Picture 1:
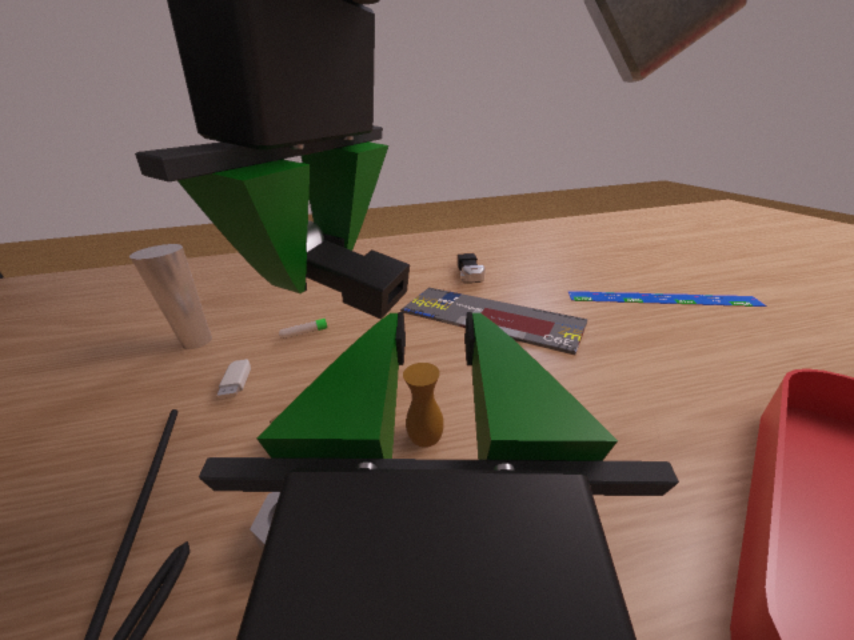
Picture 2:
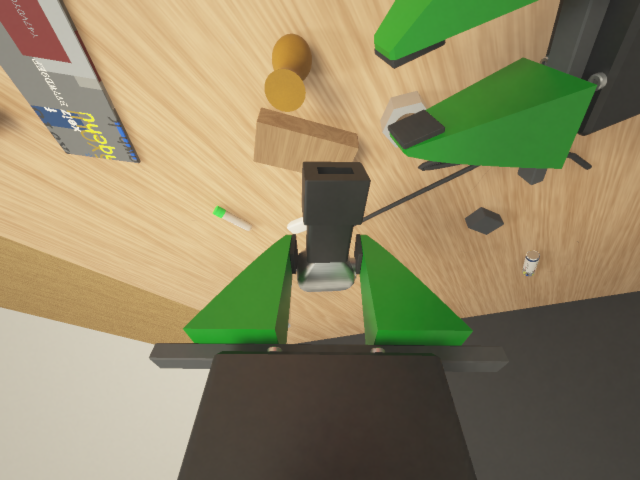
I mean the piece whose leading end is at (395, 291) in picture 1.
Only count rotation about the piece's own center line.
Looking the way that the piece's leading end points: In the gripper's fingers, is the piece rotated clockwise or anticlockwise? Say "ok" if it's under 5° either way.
Clockwise
